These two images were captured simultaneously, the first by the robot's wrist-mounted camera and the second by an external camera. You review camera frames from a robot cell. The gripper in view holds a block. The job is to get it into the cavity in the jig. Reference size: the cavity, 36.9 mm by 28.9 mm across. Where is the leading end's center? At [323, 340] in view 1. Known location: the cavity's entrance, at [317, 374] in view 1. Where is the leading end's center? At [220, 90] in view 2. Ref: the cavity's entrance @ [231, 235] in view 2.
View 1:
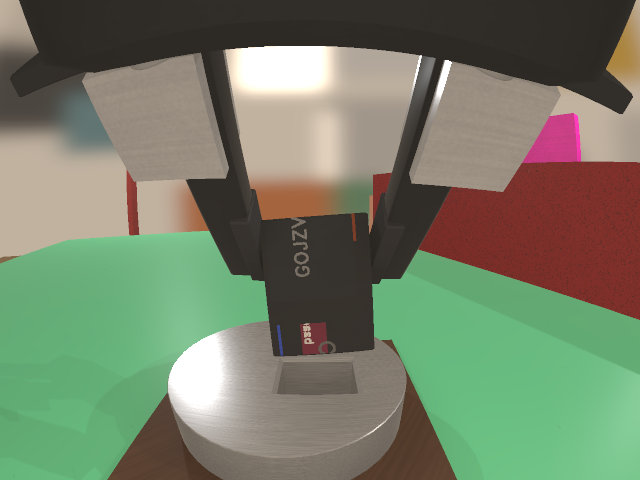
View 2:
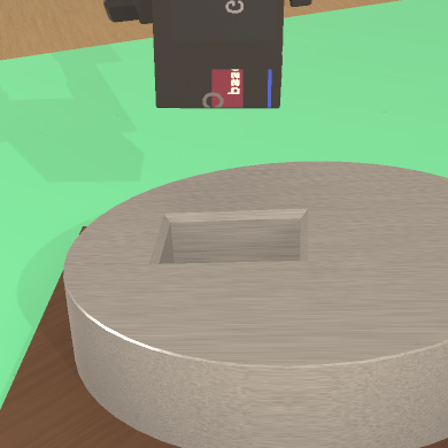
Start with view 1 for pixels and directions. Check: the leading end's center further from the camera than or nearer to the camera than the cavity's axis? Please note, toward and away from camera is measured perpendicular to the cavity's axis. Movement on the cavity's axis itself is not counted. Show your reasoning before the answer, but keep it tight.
View 1: leading end at [323, 340], cavity at [317, 374]
View 2: leading end at [220, 90], cavity at [231, 235]
Let g be the gap along the axis, d the offset away from view 1's camera, and s the offset to the right in view 1
s ≈ 2.7 mm
In view 1 it looks 12.5 mm out along the axis: 0.82 g + 0.57 d - 0.01 s = 12.5
In view 2 it looks 40.6 mm out along the axis: 0.91 g - 0.42 d + 0.04 s = 40.6
Solving: g = 32.8 mm, d = -25.3 mm
Answer: nearer

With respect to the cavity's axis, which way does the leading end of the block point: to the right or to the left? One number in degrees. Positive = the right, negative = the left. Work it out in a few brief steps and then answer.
Leading end at [323, 340]
30 mm back along its center line: [317, 259]
If it were straight, that would be at [323, 261]
The difference has a component of 5.7 px to the left
At about 2.93 px/mm, that's 5.7 / 2.93 = 1.9 mm
Its back end leans asin(1.9 / 30) = 4° that way, so its leading end points to the right
Answer: +4

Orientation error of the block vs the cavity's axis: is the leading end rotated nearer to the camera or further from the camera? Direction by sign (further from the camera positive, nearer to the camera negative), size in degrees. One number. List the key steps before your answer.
If it were straight, the block would be seen about 62° from end-on
It's seen about 68° from end-on
Its back end leans 68 - 62 = 6° further from the camera, so its leading end points nearer to the camera
Answer: -6

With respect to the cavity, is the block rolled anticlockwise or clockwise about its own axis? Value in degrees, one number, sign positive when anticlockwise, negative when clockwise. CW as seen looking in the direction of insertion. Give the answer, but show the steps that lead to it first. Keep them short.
Across its leading end, its midline runs from [280, 342] to [366, 336]
Matched to the cavity, that would run from [280, 342] to [366, 336]
So it's rolled about 0°
Answer: 0

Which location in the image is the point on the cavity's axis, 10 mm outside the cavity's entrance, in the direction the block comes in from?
[317, 357]

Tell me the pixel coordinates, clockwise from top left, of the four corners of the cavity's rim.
[283, 358], [352, 358], [358, 390], [276, 391]

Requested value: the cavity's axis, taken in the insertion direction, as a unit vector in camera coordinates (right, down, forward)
[0.01, 0.99, 0.16]

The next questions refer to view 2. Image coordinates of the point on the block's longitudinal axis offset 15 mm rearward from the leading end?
[220, 39]

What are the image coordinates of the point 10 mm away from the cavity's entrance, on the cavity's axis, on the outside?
[228, 201]

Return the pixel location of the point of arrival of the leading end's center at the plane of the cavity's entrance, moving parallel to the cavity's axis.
[227, 199]

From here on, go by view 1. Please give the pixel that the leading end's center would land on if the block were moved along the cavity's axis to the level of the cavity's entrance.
[323, 407]

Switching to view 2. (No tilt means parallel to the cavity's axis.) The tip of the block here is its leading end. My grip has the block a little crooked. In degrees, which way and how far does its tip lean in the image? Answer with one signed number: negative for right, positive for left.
3°
